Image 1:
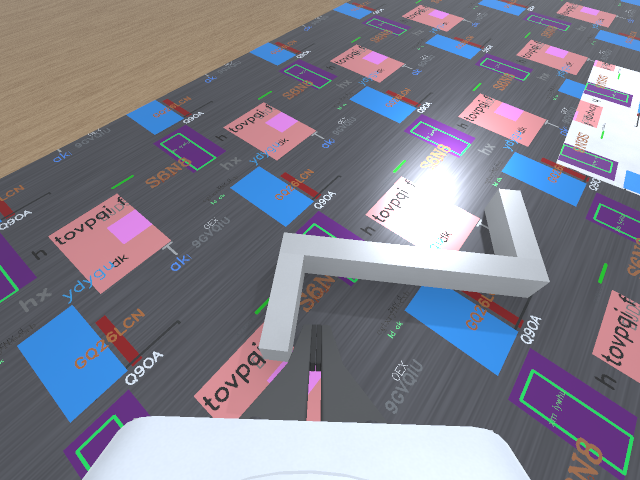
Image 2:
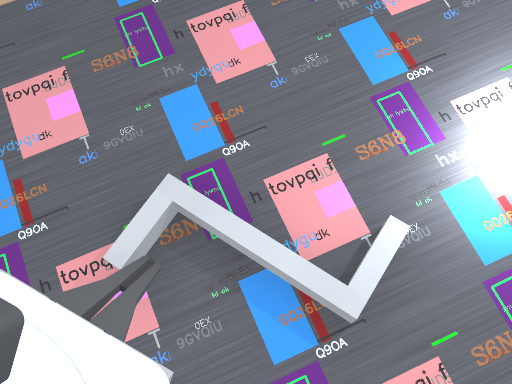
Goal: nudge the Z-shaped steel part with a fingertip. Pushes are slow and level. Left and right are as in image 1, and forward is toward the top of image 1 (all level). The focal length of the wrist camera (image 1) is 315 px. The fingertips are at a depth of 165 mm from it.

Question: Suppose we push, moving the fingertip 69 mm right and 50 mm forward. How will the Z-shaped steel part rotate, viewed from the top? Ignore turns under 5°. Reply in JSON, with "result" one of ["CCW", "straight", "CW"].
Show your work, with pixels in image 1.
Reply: The push goes from (316, 328) to (429, 249).
In image 1, it goes mostly right.
The center of mass is at (406, 265). Projected to the push's height, it's at (408, 261).
The push's line passes through the center of mass.
Pushing right, through the center of mass, slides it with almost no turn.
Answer: {"result": "straight"}
